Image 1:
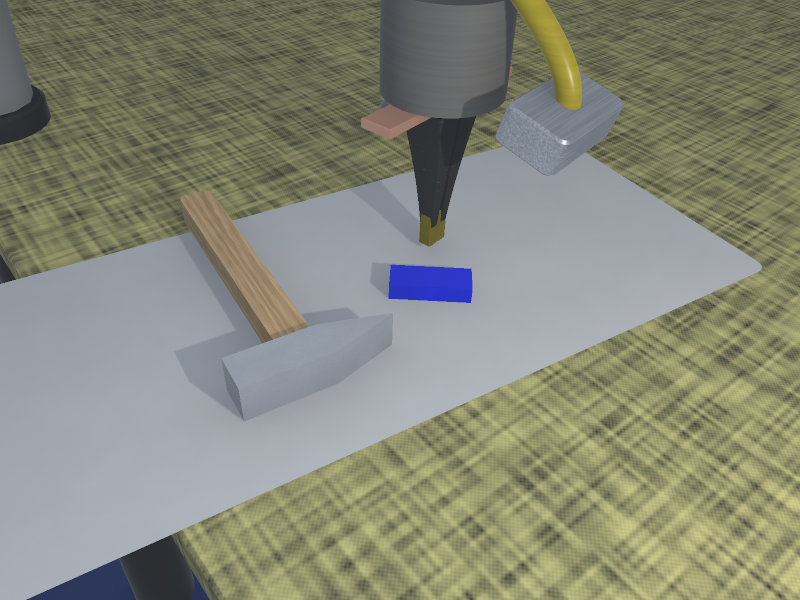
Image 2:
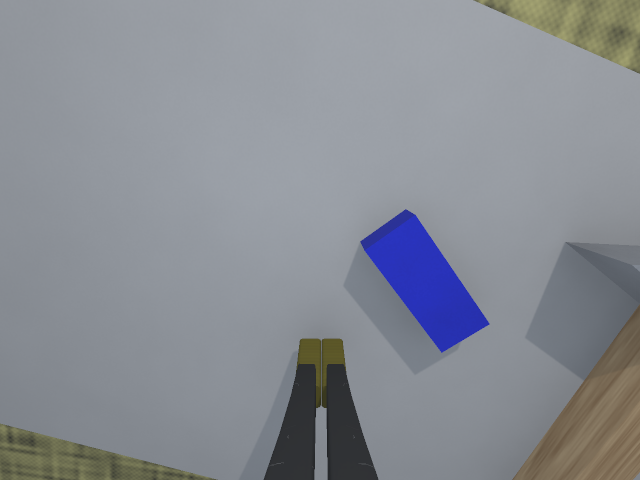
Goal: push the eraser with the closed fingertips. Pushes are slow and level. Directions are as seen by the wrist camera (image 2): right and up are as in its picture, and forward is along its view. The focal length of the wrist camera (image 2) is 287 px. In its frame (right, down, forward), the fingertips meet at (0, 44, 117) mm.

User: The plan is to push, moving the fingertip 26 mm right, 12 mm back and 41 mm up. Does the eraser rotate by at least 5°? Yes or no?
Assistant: Yes

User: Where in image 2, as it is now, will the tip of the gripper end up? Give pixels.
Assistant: (391, 248)

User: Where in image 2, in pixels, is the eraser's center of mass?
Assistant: (424, 282)
